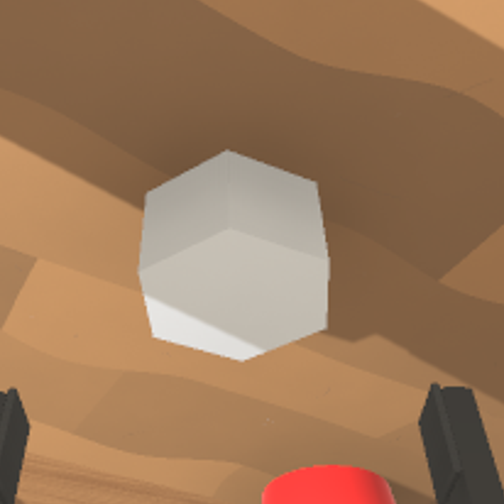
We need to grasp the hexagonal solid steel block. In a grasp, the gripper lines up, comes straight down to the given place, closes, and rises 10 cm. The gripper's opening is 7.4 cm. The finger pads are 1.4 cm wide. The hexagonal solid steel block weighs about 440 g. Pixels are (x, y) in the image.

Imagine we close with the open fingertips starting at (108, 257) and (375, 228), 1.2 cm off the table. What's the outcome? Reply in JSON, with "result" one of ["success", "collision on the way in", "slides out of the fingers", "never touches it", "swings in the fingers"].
{"result": "success"}
